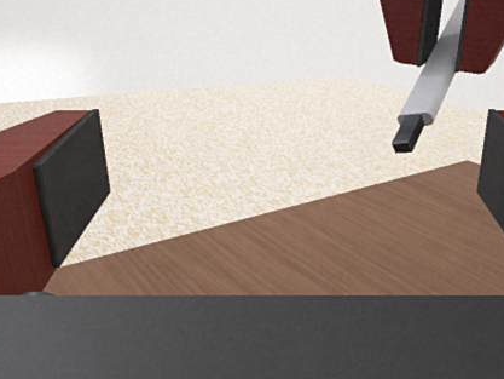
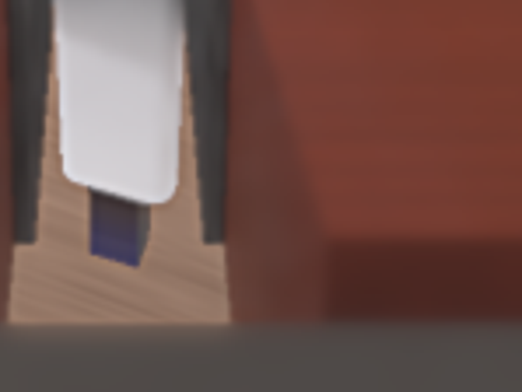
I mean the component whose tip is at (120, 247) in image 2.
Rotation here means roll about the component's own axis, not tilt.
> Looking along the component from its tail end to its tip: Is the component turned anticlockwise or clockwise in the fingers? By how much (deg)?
clockwise, 19°
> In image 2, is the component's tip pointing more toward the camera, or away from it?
away
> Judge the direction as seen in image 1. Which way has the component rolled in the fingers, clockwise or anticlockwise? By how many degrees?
anticlockwise, 19°
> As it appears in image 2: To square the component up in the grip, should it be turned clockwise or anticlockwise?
anticlockwise
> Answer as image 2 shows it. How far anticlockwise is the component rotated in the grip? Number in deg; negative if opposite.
-19
